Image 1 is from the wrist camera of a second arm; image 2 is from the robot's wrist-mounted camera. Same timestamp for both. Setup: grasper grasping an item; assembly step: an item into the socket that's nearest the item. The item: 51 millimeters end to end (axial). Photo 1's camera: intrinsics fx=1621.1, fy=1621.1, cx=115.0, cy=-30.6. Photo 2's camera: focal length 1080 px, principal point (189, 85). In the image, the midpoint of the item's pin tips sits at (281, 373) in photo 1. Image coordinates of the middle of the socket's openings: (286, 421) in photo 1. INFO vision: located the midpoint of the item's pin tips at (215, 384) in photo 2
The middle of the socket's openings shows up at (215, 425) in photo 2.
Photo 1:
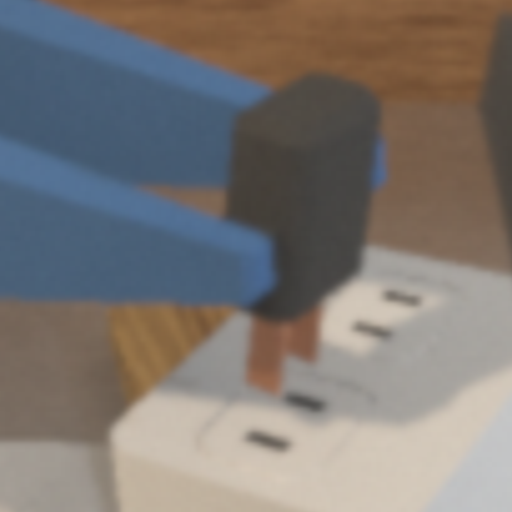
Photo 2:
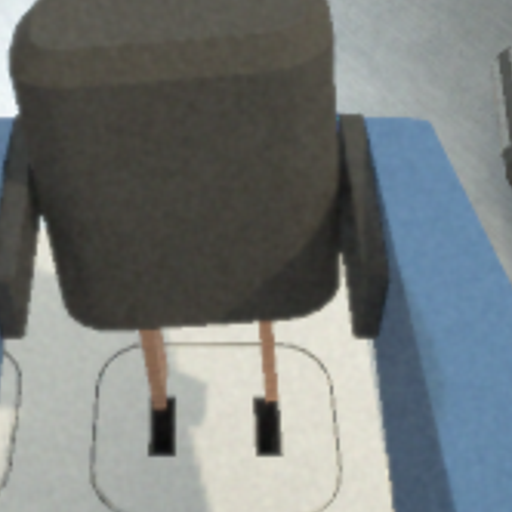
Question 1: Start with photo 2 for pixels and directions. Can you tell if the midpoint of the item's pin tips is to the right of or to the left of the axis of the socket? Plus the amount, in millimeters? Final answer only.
Left, 0.1 mm

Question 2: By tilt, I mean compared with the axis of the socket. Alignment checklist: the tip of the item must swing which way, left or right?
left

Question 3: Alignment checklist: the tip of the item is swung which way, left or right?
right

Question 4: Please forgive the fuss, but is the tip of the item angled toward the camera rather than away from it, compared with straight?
Yes

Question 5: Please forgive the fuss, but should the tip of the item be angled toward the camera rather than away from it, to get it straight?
No
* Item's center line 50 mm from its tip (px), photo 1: (310, 101)
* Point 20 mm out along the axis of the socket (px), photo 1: (277, 319)
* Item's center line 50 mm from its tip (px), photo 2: (167, 11)
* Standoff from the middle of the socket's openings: 9.4 mm
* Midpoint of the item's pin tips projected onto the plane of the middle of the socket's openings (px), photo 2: (214, 427)
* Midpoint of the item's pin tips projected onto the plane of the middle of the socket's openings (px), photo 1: (285, 420)
